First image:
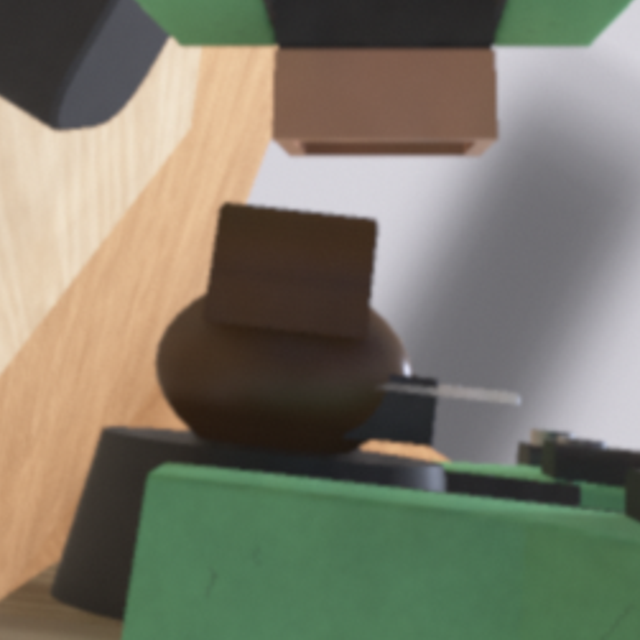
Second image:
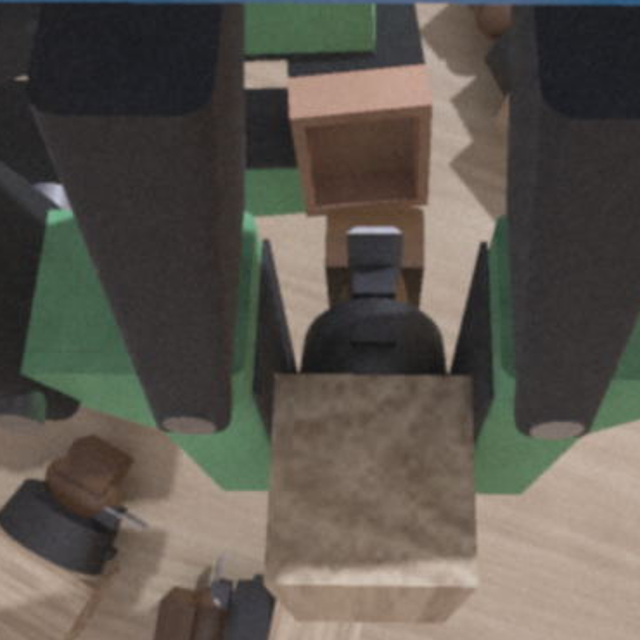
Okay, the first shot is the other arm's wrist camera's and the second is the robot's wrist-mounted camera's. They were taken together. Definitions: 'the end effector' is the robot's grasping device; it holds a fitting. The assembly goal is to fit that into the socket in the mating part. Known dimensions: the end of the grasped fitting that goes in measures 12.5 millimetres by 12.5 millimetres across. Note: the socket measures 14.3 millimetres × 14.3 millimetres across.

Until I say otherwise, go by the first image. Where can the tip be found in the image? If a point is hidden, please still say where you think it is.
(302, 219)

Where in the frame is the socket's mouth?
(385, 148)

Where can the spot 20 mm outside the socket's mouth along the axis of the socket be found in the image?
(385, 403)

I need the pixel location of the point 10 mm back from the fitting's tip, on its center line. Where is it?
(286, 346)

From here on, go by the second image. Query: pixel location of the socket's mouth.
(364, 165)

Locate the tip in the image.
(374, 234)

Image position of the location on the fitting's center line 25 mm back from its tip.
(372, 405)

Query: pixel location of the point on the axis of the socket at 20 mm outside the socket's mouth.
(378, 290)

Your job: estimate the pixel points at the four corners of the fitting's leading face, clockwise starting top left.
(329, 207), (421, 208), (416, 259), (333, 258)

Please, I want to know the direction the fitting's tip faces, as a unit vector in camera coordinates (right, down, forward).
[0.02, -0.95, 0.32]

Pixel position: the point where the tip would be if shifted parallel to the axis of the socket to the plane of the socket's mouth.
(371, 202)

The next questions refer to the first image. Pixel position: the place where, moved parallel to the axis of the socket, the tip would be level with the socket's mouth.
(303, 149)

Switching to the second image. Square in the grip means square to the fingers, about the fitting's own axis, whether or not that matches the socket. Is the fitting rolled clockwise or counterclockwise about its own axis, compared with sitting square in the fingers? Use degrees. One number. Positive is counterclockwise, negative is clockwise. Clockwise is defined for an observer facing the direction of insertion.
0.0

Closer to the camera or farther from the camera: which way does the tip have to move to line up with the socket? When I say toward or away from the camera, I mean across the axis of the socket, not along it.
closer

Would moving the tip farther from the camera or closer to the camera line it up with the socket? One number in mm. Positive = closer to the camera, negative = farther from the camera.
7

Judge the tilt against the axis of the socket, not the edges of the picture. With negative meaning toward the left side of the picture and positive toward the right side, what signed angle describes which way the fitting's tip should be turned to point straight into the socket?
-6.3°

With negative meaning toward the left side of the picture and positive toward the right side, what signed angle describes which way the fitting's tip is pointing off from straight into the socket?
+6.3°

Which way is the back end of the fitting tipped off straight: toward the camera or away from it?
The back end is tipped away from the camera.

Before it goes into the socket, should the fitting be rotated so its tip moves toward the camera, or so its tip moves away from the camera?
It should be rotated so its tip moves away from the camera.

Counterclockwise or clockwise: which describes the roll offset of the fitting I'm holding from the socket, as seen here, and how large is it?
Clockwise, 2.0°.

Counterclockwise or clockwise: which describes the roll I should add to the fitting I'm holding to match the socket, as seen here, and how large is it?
Counterclockwise, 2.0°.

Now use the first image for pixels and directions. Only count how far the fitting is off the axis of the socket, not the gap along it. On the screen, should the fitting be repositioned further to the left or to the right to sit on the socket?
It should be repositioned further to the right.

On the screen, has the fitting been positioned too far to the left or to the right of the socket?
It has been positioned too far to the left.
